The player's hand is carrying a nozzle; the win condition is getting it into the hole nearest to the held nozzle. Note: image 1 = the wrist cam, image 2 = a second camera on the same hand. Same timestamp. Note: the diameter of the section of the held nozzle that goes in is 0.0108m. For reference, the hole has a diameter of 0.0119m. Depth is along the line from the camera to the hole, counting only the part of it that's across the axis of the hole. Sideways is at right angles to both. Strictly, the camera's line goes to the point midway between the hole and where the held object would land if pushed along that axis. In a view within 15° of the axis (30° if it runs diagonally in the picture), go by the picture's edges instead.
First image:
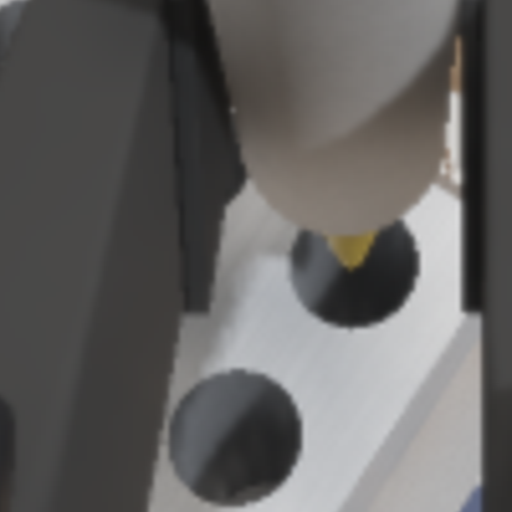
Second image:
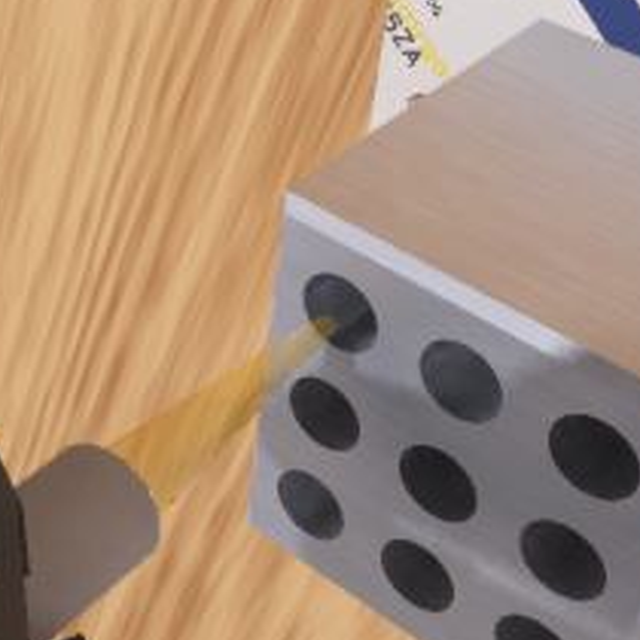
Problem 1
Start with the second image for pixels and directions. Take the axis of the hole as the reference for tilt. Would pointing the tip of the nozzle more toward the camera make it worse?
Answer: No

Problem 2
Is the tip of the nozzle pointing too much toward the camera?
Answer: No

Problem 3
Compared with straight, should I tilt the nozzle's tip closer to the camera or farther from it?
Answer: Closer to the camera.
